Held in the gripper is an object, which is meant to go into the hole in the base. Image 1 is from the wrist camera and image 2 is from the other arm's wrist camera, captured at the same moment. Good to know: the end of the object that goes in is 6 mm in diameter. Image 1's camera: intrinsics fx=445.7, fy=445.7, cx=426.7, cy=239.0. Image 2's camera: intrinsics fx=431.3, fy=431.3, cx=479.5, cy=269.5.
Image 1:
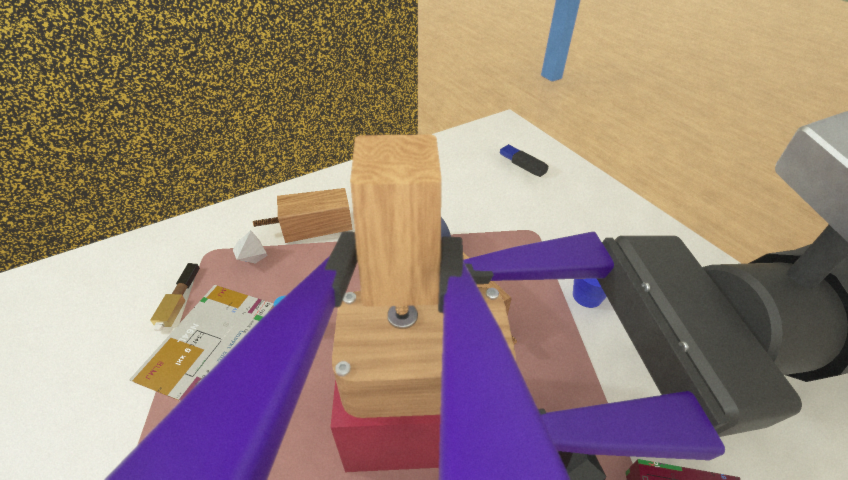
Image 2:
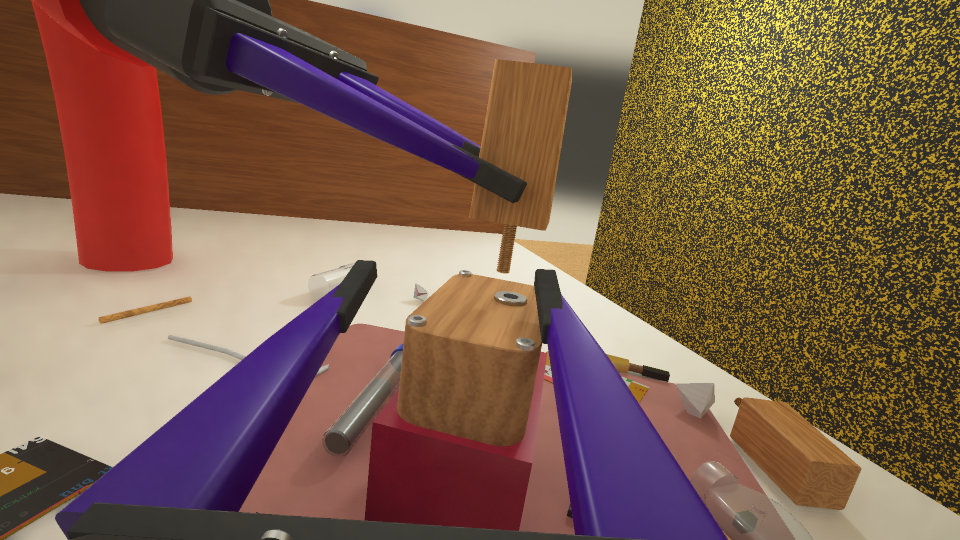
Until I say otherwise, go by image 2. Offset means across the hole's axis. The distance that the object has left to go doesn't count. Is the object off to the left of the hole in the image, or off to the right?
It's off to the left.
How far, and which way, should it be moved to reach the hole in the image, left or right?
5 mm right
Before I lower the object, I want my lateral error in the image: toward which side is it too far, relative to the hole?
The left.
